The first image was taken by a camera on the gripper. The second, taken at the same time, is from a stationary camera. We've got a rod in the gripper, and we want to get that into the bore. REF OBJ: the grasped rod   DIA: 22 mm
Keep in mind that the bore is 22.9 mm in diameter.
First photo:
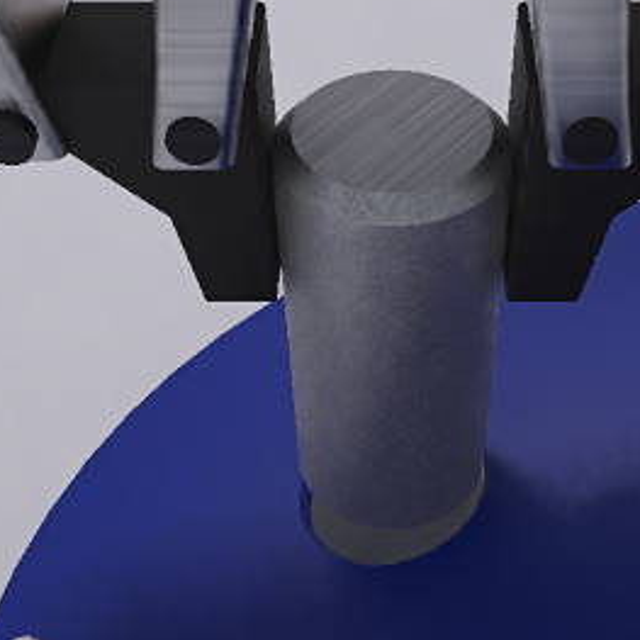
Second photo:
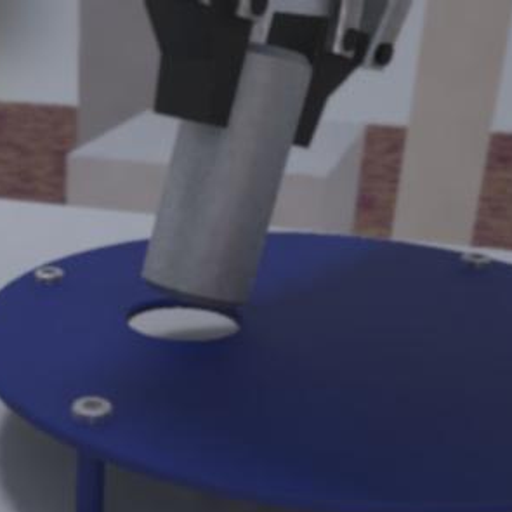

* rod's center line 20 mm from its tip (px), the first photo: (391, 349)
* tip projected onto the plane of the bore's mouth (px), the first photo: (401, 484)
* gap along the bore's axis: 4.5 mm
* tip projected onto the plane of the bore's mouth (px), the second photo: (190, 317)
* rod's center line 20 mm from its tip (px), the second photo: (217, 199)
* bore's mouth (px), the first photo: (392, 481)
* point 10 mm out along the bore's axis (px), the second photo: (186, 271)

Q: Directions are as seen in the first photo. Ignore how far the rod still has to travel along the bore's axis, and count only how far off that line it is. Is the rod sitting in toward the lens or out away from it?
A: in

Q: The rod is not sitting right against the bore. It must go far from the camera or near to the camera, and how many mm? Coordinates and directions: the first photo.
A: Far from the camera, by 1.2 mm.
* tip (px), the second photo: (191, 296)
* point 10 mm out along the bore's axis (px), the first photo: (369, 430)

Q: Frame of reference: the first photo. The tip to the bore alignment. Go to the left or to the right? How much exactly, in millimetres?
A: 0.9 mm left

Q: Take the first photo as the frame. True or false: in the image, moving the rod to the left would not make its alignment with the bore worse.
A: True
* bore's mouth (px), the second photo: (183, 317)
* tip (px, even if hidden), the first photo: (391, 462)

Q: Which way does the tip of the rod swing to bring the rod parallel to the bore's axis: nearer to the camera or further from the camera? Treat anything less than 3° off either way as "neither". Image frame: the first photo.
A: nearer

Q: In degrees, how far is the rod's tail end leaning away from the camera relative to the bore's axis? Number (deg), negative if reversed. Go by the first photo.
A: -7

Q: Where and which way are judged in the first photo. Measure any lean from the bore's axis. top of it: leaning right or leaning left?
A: right

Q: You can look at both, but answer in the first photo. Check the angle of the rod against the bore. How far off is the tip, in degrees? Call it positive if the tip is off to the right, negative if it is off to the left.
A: -15°
